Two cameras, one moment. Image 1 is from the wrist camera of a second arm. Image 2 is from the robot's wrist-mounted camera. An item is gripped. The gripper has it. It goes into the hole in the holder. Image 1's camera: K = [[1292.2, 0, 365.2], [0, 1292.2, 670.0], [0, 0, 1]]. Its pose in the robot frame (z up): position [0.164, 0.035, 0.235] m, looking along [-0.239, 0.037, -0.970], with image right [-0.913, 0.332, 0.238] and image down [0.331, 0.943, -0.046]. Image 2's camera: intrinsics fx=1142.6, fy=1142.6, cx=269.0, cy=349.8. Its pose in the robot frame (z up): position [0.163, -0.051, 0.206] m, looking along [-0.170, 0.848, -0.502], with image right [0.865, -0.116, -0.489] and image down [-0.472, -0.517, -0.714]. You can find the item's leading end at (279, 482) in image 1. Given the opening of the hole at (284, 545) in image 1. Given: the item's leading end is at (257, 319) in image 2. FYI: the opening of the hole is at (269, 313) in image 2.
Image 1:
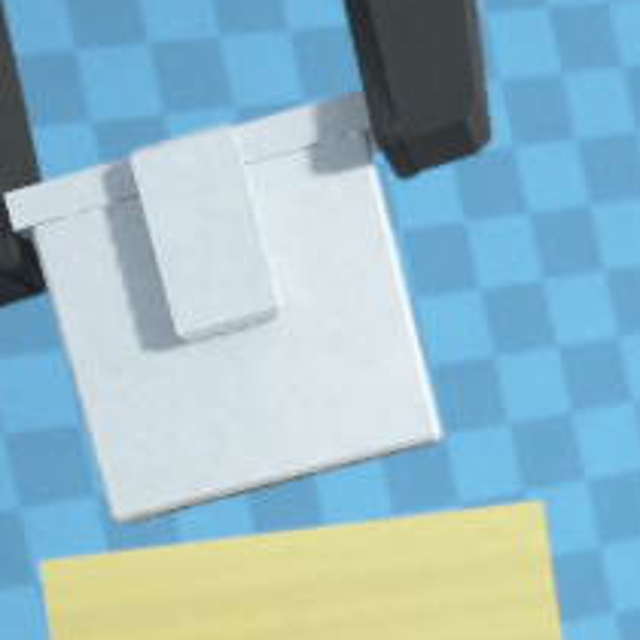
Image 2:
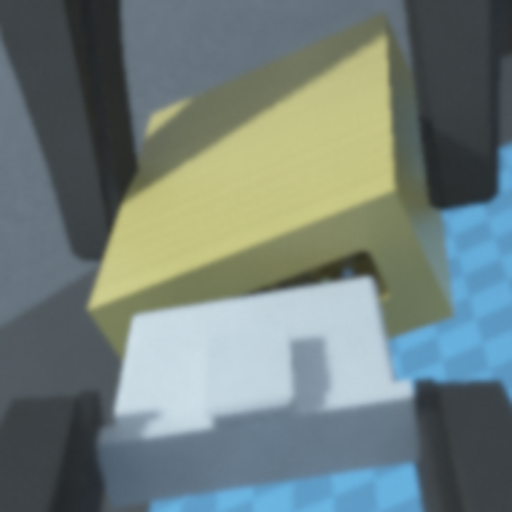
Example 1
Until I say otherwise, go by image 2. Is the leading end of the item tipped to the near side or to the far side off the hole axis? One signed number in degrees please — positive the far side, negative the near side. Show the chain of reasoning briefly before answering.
Leading end at (257, 319)
10 mm back along its center line: (258, 385)
If it were straight, that would be at (247, 400)
The difference has a component of 15.1 px to the near side
At about 10.91 px/mm, that's 15.1 / 10.91 = 1.4 mm
Its tail end leans asin(1.4 / 10) = 8° that way, so its leading end points to the far side
So: +8

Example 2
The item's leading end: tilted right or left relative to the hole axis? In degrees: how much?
4° left

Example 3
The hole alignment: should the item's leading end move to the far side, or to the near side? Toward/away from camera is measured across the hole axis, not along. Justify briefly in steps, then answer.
Image 2: leading end at (257, 319), hole at (269, 313)
Image 1: leading end at (279, 482), hole at (284, 545)
Let g be the gap along the axis, d the offset away from image 2's camera, and s the offset to the right in image 2
s ≈ -0.9 mm
In image 2 it looks 0.6 mm out along the axis: 0.57 g + 0.82 d + 0.01 s = 0.6
In image 1 it looks 3.5 mm out along the axis: 0.99 g - 0.1 d - 0.04 s = 3.5
Solving: g = 3.3 mm, d = -1.6 mm
So: far side

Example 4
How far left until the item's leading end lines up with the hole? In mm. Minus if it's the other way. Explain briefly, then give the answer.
Leading end at (257, 319), hole at (269, 313)
Gap along the axis ≈ 3.3 mm
Pushed straight in, it lands at (260, 296)
Its miss has a component of 11.2 px left
Scale that way ≈ 12.3 px/mm
Offset = 11.2 / 12.3 = 0.9 mm
So: -0.9

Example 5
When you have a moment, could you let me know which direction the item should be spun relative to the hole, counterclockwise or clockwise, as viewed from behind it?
Counterclockwise

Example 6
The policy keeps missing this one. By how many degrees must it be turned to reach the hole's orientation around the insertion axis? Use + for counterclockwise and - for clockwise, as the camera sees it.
16°

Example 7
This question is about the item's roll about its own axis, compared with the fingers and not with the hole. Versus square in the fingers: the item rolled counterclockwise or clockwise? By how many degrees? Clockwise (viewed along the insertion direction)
8° counterclockwise

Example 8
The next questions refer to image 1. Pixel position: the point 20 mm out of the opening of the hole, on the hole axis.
(235, 205)

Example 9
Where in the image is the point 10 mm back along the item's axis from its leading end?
(233, 307)

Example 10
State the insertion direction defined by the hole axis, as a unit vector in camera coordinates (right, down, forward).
[0.14, 0.99, -0.01]

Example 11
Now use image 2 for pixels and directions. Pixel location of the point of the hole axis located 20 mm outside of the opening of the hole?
(251, 481)

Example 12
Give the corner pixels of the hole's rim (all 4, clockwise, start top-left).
(150, 329), (367, 247), (392, 296), (180, 373)

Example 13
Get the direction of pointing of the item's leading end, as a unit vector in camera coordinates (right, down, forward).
[-0.02, -0.49, 0.87]

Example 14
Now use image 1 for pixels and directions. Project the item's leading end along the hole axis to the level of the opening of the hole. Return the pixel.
(287, 541)

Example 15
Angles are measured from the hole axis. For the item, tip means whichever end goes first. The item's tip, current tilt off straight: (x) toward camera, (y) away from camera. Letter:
y

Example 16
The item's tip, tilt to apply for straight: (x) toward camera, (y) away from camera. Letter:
x

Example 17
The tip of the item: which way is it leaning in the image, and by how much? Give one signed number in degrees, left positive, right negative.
-6°

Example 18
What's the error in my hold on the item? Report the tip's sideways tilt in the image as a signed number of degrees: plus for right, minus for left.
6°
